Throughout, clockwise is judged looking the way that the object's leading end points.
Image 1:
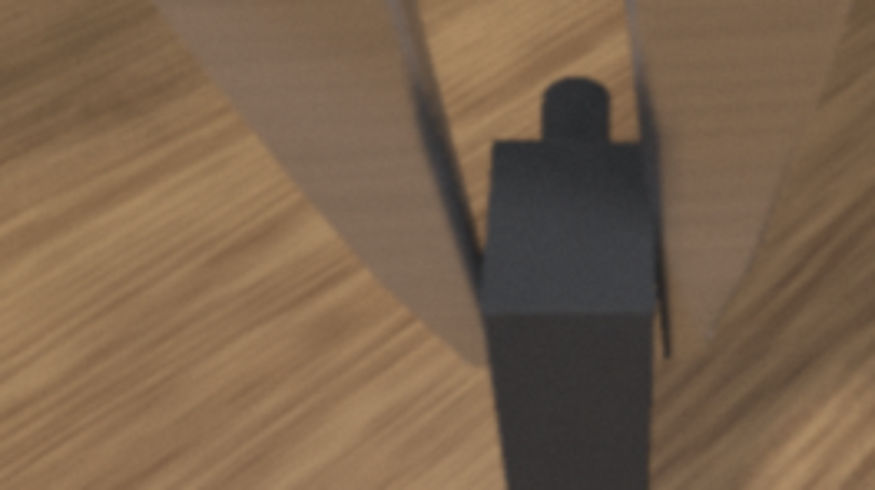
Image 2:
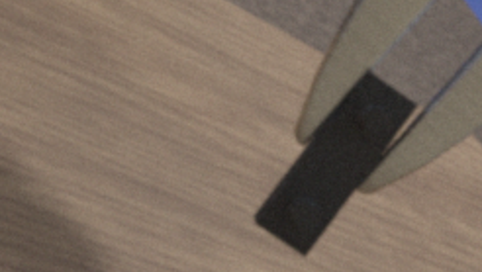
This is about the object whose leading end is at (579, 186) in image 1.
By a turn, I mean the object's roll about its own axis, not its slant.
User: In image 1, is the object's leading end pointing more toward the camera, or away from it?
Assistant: Away
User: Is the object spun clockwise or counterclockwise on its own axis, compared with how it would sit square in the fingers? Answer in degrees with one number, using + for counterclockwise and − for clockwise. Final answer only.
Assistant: -5
